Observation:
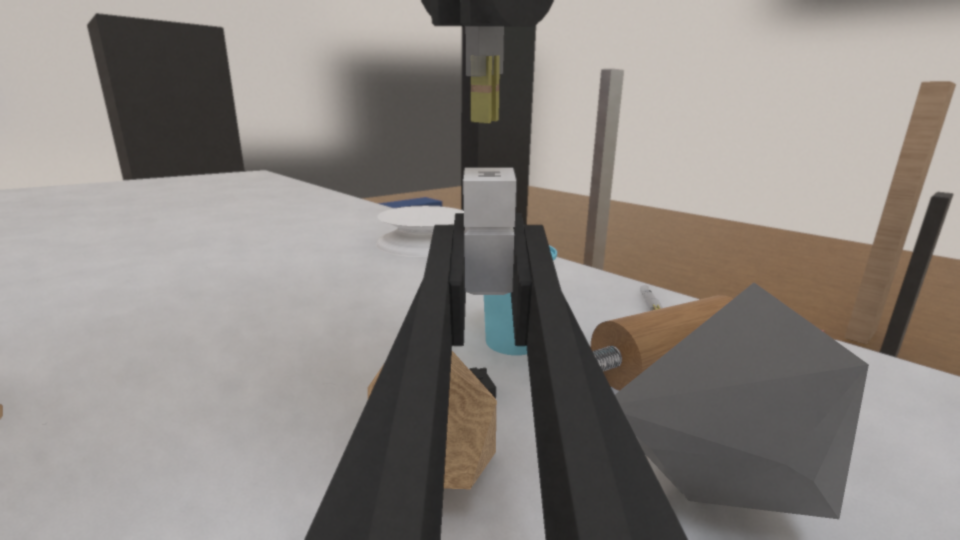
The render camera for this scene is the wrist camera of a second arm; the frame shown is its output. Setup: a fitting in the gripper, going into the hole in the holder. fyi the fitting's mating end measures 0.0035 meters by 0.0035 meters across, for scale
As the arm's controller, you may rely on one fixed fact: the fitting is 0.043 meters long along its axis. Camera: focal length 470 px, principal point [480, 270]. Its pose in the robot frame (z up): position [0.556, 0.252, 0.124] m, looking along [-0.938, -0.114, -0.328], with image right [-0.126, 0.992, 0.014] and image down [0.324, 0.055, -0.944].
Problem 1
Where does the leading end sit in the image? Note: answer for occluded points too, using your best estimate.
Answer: [484, 121]

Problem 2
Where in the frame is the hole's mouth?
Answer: [489, 174]

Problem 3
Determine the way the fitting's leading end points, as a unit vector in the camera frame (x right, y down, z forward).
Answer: [0.00, 0.90, 0.45]

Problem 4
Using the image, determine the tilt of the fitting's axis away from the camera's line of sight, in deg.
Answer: 81°

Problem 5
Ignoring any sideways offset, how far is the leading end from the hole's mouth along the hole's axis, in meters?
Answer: 0.009 m

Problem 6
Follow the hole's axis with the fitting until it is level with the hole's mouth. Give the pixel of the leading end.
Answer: [484, 172]

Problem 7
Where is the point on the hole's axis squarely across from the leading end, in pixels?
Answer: [489, 121]

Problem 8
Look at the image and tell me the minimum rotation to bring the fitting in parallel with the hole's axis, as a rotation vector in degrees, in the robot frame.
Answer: [0, 0, 0]

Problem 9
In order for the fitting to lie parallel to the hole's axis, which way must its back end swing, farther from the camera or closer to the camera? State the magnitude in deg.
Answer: 0°

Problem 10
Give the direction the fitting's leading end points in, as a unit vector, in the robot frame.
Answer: [-0.13, 0.00, -0.99]

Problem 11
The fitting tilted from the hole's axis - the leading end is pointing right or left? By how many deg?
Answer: 0°

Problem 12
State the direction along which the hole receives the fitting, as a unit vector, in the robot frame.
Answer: [-0.13, 0.00, -0.99]

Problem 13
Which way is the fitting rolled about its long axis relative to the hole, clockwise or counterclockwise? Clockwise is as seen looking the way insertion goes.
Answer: clockwise

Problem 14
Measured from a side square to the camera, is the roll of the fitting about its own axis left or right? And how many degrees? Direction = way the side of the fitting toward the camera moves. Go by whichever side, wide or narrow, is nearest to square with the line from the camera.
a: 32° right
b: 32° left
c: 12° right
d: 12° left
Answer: b

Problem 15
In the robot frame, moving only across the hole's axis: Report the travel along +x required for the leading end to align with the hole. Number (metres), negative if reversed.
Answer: +0.001
